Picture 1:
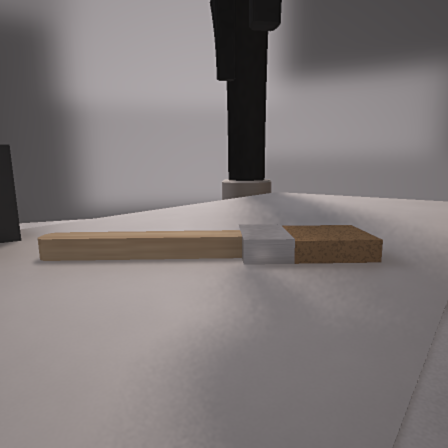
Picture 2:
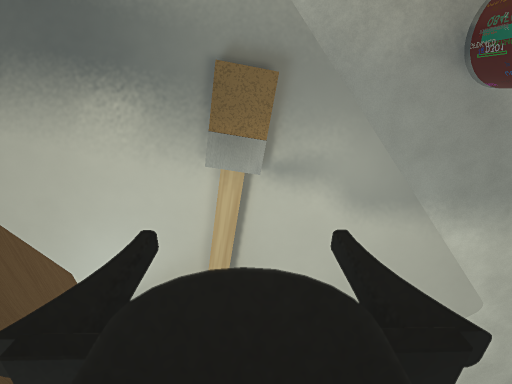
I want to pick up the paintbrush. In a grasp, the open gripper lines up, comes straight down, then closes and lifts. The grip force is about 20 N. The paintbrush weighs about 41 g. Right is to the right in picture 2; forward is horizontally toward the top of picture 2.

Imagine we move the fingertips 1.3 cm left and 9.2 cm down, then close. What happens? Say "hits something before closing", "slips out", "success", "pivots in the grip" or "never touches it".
success

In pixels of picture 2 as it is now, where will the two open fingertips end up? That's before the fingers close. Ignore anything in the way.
(181, 171) and (278, 172)

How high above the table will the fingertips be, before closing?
0.8 cm

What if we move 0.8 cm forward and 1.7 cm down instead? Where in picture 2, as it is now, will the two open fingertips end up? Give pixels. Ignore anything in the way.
(166, 205) and (322, 205)

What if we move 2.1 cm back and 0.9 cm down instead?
(170, 266) and (321, 264)

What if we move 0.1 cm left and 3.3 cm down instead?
(176, 206) and (312, 206)
